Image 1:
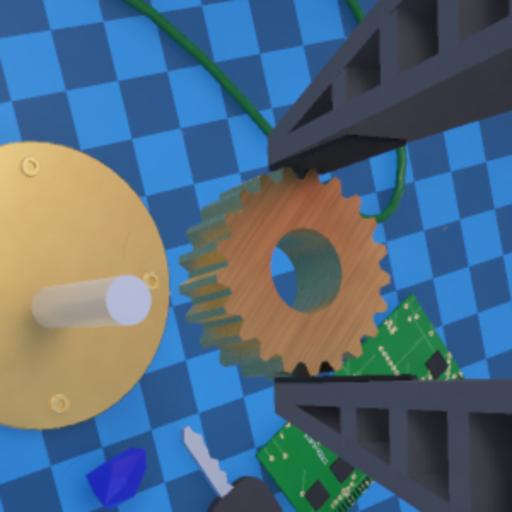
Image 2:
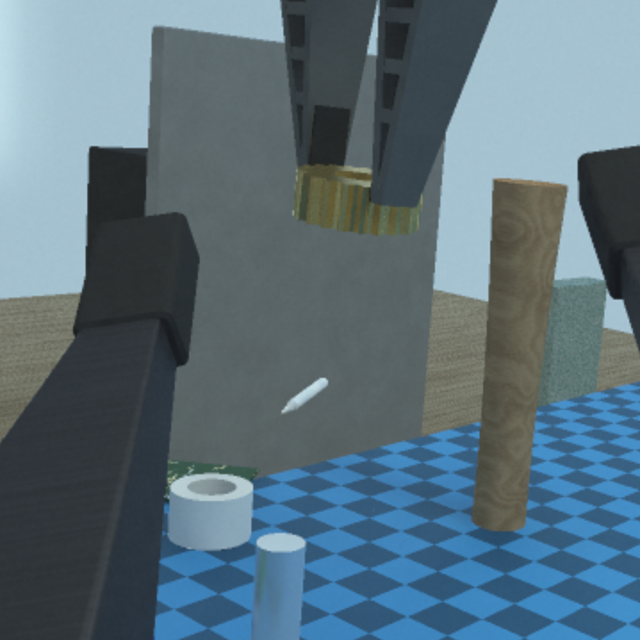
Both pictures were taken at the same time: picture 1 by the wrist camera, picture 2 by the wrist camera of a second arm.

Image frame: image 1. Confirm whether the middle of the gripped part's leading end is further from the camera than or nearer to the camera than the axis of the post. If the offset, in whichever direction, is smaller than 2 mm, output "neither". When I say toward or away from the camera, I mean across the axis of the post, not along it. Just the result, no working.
Nearer
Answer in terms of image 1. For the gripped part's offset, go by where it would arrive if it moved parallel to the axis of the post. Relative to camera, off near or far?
Near
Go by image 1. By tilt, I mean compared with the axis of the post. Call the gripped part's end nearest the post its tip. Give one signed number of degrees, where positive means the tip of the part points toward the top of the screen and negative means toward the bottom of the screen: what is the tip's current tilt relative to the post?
-5
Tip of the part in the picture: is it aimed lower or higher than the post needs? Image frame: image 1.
lower
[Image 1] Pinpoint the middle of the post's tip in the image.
[128, 300]
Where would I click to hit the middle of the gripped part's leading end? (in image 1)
[264, 282]
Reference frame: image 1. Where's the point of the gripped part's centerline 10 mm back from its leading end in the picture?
[300, 272]
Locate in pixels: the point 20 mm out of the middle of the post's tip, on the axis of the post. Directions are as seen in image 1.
[166, 296]
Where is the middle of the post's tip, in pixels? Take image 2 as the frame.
[281, 542]
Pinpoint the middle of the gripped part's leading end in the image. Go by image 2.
[356, 221]
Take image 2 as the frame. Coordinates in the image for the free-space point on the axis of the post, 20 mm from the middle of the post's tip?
[285, 467]
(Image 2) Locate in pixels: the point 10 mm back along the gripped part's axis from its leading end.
[360, 182]
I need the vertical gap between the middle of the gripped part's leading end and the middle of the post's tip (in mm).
83.0 mm
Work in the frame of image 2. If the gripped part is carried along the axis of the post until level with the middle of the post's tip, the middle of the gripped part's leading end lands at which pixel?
[334, 532]
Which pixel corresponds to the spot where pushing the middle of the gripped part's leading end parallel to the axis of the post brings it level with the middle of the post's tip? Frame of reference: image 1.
[70, 302]
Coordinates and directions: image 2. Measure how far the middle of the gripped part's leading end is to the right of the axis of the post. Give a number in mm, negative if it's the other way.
13.6
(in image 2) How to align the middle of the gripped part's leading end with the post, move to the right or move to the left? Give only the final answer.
Left
